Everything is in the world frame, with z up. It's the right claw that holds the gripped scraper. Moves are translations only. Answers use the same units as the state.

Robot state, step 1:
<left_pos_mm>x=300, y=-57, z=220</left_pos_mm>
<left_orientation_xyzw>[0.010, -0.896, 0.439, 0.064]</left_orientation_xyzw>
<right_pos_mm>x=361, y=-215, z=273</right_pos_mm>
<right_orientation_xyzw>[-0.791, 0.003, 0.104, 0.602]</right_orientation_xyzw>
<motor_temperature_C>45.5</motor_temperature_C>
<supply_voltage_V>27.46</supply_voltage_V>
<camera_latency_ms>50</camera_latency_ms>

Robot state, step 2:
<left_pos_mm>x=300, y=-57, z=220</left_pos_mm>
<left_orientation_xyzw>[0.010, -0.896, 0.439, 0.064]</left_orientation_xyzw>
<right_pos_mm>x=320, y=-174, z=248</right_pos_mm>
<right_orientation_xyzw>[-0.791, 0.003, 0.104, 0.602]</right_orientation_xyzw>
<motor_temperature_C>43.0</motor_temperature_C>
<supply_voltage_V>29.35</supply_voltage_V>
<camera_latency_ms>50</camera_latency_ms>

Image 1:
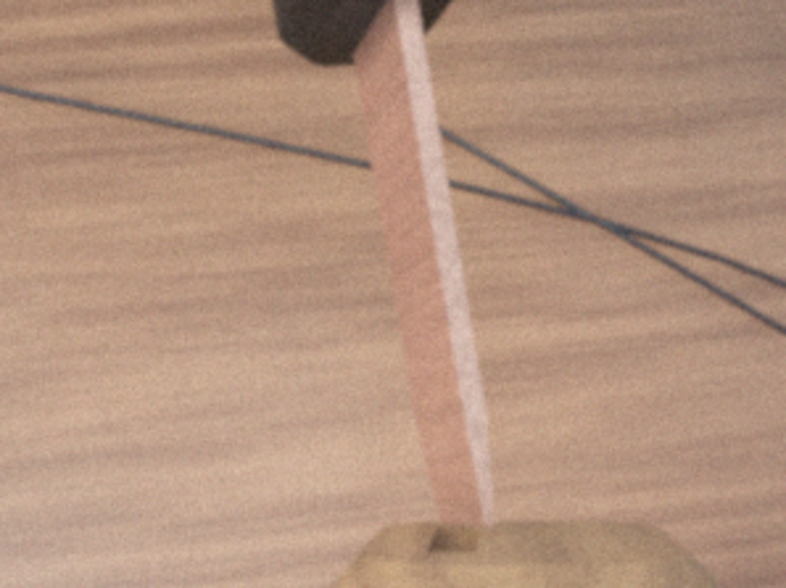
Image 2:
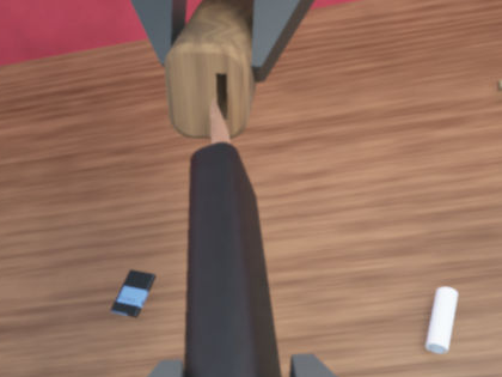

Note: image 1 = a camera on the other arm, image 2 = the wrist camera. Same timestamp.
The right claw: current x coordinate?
320

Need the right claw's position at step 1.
x=361, y=-215, z=273

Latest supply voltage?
29.35 V
